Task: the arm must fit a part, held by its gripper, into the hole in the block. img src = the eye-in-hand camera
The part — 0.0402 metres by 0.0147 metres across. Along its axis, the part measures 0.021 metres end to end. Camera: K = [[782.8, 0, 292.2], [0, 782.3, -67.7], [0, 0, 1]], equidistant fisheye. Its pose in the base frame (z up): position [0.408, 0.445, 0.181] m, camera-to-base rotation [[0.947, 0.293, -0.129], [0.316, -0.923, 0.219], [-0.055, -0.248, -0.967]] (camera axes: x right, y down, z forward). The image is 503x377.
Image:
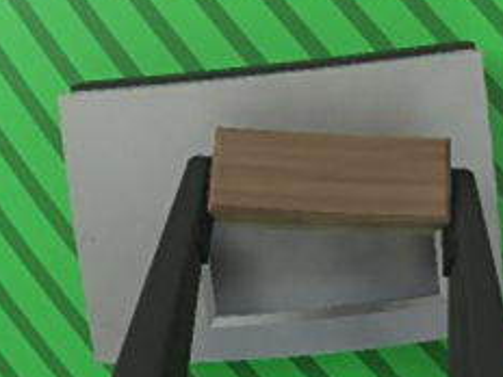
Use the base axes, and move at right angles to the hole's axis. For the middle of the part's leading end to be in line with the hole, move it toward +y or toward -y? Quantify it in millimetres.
15.2 mm -y
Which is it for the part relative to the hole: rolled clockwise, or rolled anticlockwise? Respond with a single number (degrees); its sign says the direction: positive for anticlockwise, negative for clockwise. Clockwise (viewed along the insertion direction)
-9
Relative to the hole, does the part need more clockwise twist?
No.
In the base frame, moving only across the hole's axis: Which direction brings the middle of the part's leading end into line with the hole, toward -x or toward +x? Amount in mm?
3.8 mm +x
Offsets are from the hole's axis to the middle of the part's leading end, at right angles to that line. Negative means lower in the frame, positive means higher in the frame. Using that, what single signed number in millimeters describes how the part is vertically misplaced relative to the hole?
+15.8 mm
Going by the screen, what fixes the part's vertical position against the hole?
Bring it lower
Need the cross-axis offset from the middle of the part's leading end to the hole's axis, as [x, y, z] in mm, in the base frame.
[3.8, -15.2, -1.8]
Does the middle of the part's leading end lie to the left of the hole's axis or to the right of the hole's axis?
Right
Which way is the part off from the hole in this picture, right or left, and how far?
Right, 1.1 mm
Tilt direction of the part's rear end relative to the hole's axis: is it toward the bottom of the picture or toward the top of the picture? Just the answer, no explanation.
Up
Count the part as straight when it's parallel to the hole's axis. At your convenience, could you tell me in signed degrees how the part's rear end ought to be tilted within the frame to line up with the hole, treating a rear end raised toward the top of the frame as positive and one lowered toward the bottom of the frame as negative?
-21°
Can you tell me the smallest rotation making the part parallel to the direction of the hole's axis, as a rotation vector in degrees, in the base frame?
[20, 5, 0]
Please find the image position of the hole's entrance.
[322, 263]
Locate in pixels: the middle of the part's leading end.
[328, 195]
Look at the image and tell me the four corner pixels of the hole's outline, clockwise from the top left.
[202, 224], [432, 199], [441, 297], [215, 320]
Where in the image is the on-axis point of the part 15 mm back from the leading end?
[330, 181]
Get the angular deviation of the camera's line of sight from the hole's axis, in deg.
16
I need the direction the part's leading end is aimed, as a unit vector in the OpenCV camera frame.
[0.02, 0.48, 0.88]
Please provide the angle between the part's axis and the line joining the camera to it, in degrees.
10
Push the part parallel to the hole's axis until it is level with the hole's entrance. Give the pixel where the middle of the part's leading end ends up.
[328, 189]
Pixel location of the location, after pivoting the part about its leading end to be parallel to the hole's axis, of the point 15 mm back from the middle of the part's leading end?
[328, 212]
